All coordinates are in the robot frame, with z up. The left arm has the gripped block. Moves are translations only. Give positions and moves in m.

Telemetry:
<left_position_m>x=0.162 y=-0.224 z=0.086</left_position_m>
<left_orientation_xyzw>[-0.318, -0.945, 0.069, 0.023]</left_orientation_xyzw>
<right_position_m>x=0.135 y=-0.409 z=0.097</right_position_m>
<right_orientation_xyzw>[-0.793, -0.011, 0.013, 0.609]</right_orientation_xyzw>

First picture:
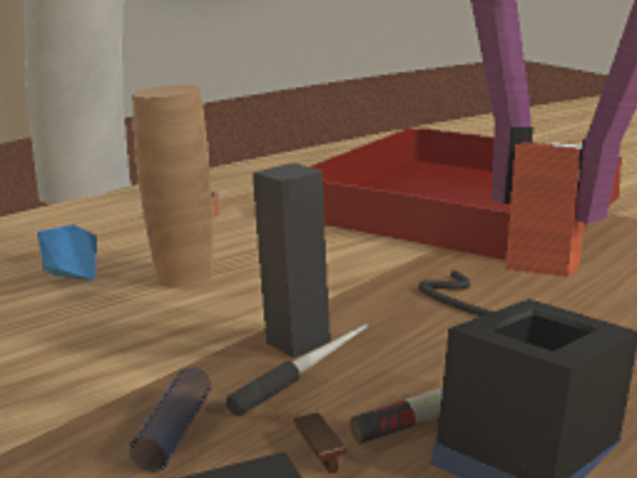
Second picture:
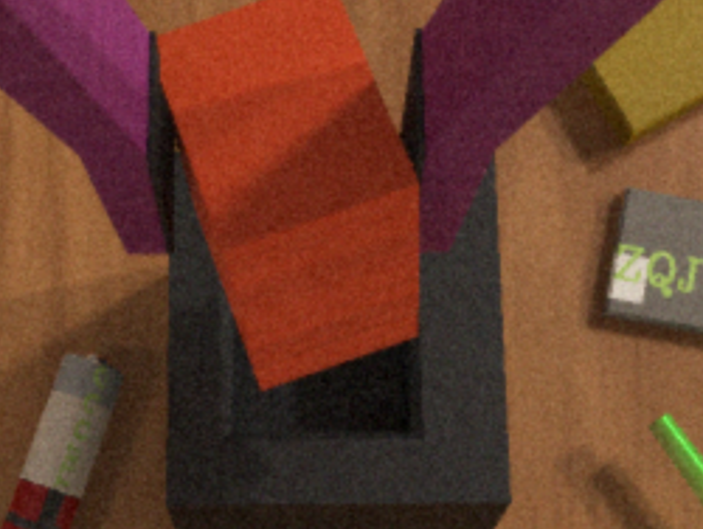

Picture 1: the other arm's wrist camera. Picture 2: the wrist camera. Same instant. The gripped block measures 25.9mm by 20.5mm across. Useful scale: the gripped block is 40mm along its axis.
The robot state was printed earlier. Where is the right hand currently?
x=0.135 y=-0.409 z=0.097
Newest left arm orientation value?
[-0.318, -0.945, 0.069, 0.023]
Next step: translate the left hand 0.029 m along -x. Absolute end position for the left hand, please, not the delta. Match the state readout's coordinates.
x=0.133 y=-0.224 z=0.086
